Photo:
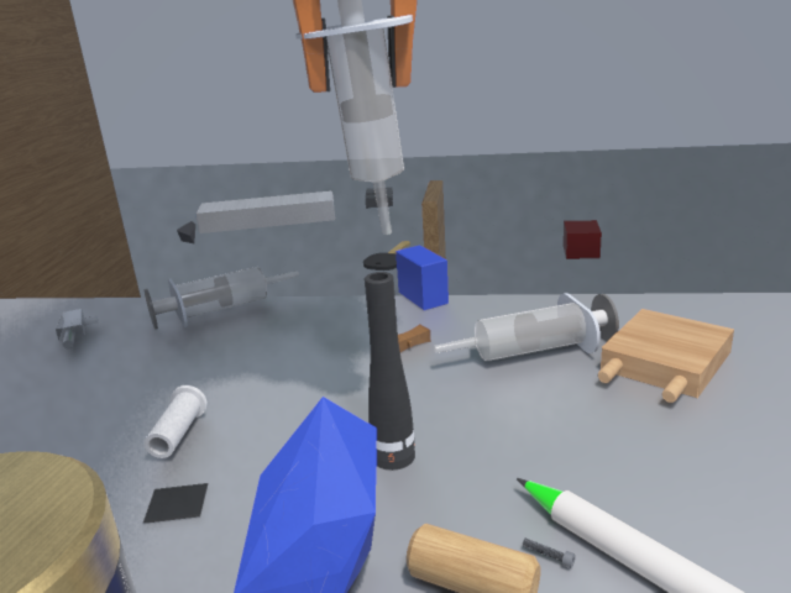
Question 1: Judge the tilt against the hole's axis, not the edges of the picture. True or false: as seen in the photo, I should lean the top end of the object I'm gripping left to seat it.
False
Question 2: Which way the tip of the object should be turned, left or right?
It should be turned to the left.
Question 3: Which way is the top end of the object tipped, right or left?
It's tipped left.
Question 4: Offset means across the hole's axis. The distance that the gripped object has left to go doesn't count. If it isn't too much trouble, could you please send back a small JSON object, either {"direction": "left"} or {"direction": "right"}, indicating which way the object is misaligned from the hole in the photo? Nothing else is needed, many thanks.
{"direction": "right"}
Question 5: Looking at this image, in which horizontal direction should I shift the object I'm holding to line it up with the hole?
To the left.
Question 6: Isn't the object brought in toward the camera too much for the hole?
No
